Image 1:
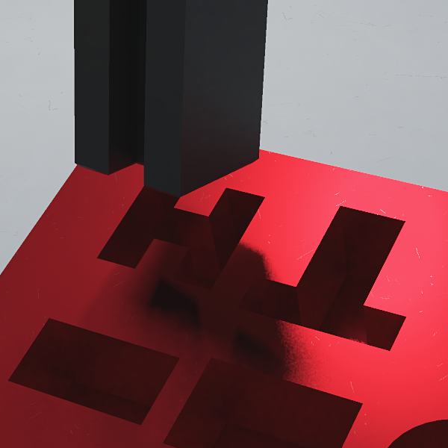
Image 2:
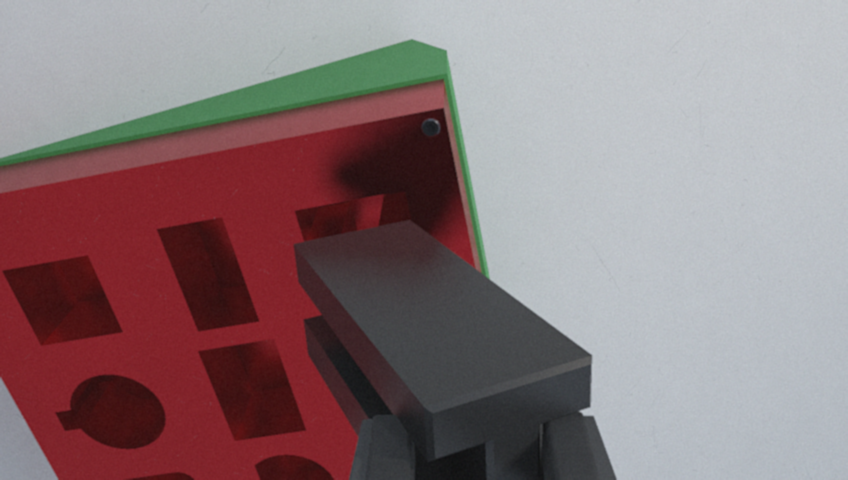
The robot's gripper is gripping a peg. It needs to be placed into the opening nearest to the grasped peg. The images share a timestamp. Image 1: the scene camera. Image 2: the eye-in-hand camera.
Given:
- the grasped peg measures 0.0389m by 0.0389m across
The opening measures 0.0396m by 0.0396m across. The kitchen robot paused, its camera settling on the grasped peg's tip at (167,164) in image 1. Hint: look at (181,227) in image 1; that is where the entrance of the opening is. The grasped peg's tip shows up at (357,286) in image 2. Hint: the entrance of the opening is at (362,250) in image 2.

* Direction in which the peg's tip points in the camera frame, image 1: [-0.02, 0.90, 0.44]
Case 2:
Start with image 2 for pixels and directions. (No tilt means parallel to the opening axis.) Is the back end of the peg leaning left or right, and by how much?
Right, 23°
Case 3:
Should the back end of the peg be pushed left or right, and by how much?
Left, 23°
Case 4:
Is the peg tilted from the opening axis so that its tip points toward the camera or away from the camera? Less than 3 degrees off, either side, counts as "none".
Away
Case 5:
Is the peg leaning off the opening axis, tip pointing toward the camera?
No
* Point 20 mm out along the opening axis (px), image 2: (356,277)
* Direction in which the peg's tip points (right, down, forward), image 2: [-0.40, -0.31, 0.86]
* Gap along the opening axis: 26.6 mm
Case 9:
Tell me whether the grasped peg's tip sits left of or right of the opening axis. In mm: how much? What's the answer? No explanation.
0.8 mm right
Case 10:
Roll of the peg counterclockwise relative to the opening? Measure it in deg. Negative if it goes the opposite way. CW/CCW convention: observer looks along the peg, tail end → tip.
-9
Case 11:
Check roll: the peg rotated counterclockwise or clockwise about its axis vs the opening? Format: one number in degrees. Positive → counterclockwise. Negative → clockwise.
-9
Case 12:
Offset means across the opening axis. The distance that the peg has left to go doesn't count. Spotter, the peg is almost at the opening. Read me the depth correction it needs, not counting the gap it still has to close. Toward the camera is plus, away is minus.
-0.8 mm
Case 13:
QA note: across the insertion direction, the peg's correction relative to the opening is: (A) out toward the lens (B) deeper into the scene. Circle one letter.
B
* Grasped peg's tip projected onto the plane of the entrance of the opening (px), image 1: (181,224)
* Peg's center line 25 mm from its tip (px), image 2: (385,316)
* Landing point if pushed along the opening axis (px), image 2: (365,248)
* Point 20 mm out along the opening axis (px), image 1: (170,182)
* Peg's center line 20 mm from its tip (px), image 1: (169,100)
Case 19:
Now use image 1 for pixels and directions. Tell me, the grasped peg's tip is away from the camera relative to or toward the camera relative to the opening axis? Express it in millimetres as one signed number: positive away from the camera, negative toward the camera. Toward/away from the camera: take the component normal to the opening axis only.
1.1
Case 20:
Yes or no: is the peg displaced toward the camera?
No
